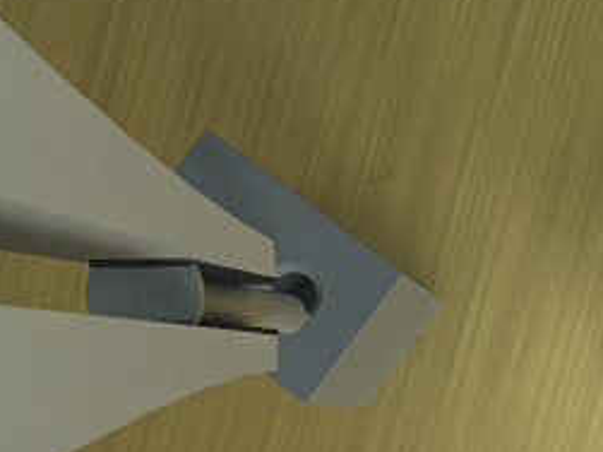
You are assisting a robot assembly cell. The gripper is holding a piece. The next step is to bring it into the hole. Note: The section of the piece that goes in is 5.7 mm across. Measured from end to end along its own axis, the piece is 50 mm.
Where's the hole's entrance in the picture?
x=291, y=293
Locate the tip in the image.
x=306, y=317
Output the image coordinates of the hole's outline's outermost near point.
x=313, y=300
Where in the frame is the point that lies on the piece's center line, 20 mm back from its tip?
x=254, y=309
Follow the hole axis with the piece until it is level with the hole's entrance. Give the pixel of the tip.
x=320, y=321
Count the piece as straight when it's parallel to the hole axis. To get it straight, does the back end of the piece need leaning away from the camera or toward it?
Toward the camera
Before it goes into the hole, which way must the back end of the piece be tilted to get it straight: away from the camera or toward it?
The back end must be tilted 2° toward the camera.
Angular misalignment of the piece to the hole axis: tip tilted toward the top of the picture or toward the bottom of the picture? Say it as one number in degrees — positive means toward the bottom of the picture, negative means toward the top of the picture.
-3
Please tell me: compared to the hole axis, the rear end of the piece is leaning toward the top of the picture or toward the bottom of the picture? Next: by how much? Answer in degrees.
3° down
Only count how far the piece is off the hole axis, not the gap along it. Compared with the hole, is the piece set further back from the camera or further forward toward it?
Further forward
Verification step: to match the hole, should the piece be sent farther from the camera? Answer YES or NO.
YES
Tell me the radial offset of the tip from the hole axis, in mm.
6.4
